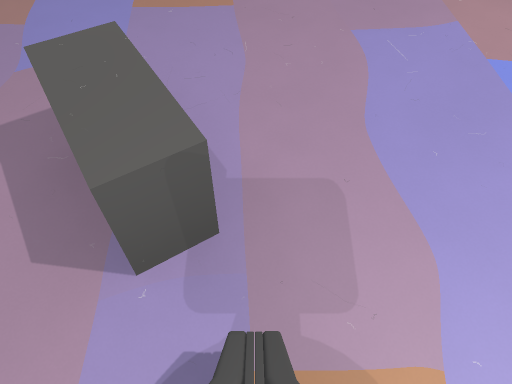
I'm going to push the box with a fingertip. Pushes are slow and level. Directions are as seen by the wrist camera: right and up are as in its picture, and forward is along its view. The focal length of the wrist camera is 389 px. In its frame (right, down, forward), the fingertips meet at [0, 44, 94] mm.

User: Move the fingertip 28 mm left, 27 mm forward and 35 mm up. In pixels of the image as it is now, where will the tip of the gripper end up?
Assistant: [165, 221]

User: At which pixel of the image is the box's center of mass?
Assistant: [125, 143]

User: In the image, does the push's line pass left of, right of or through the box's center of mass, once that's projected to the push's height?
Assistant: Through it

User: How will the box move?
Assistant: It slides along with almost no turn.
